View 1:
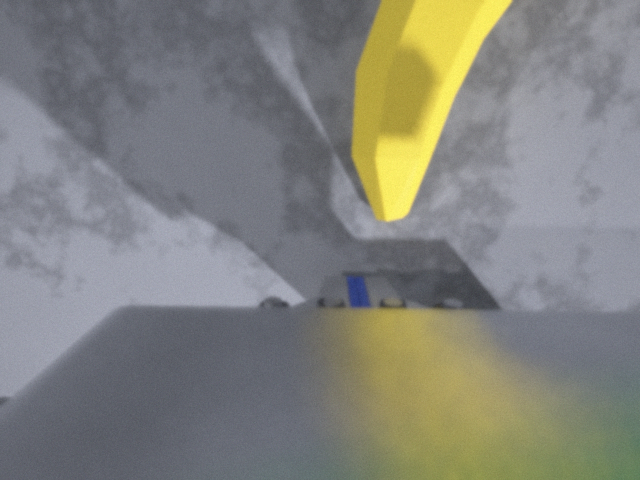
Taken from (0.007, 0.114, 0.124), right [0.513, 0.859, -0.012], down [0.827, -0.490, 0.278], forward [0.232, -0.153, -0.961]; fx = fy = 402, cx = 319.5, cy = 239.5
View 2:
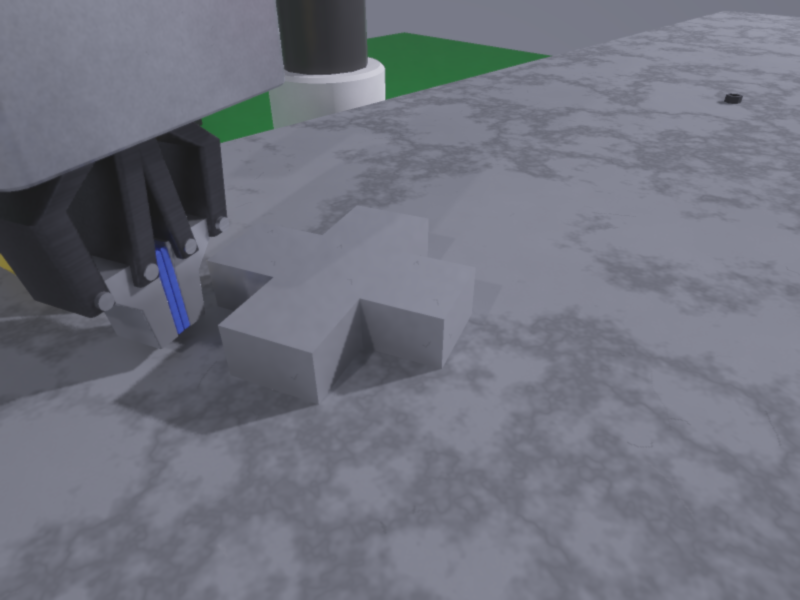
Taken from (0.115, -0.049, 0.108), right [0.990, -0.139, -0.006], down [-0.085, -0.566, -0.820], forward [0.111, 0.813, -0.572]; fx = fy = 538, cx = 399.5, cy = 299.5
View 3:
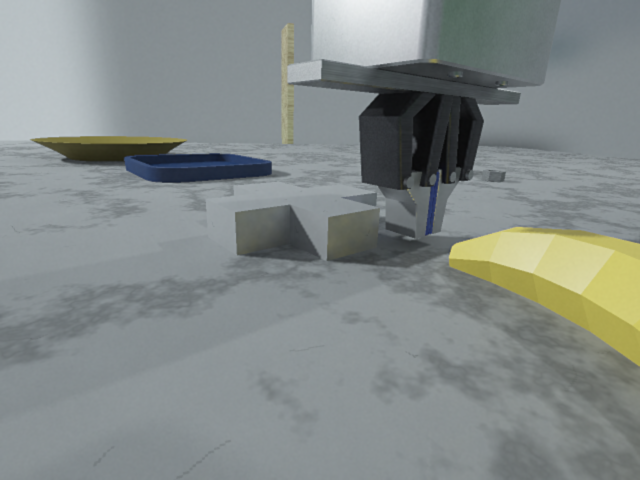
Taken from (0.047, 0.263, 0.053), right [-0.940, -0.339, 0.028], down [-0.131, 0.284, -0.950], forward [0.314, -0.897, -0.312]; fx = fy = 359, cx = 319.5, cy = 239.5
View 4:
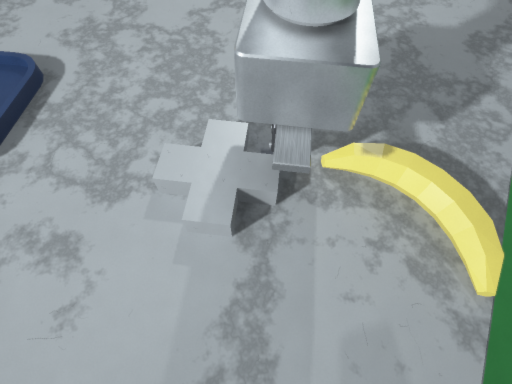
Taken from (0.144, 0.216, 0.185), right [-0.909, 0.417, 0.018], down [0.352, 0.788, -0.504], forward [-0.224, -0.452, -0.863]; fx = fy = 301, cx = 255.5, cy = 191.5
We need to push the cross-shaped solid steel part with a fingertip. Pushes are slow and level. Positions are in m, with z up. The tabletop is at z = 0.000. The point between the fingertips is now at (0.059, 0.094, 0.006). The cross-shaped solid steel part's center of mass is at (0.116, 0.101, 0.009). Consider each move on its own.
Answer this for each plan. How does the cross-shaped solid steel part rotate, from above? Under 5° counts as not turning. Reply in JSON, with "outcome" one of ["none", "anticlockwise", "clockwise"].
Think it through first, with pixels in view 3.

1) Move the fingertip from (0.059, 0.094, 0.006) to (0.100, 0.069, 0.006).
Center of mass: (297, 213)
Path: (412, 230) to (345, 210)
Looking along the push, its line passes 0.035 m right of the center of mass.
Pushing on the right turns it counterclockwise.
Answer: {"outcome": "anticlockwise"}

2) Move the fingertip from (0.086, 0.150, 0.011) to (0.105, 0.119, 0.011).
Center of mass: (297, 213)
Path: (319, 248) to (303, 221)
Looking along the push, its line passes 0.001 m left of the center of mass.
The fingertip meets that side 63° from head-on, so it slides along it, and the force ends up right of the center of mass.
That turns it counterclockwise.
Answer: {"outcome": "anticlockwise"}

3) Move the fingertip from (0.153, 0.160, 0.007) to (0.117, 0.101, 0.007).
Center of mass: (297, 213)
Path: (150, 241) to (295, 217)
Looking along the push, its line passes 0.001 m left of the center of mass.
That leaves almost no lever to turn it.
Answer: {"outcome": "none"}
